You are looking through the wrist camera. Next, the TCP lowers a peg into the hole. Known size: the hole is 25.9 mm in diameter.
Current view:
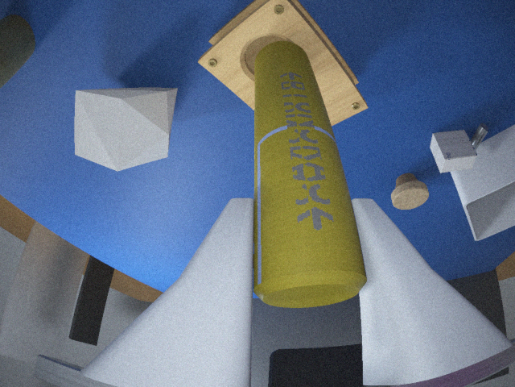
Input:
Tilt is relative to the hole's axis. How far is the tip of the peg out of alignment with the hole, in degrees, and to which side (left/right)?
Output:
4 degrees, left

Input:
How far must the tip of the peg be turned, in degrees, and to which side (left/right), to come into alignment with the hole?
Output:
4 degrees, right

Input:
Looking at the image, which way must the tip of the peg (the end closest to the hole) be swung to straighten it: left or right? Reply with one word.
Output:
right

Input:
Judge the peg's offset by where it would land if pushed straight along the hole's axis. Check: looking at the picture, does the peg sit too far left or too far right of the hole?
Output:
Too far right

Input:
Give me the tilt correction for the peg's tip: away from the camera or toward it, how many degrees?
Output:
Toward the camera, 2°

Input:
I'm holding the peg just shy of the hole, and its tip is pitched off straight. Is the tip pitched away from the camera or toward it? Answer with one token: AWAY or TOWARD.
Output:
AWAY
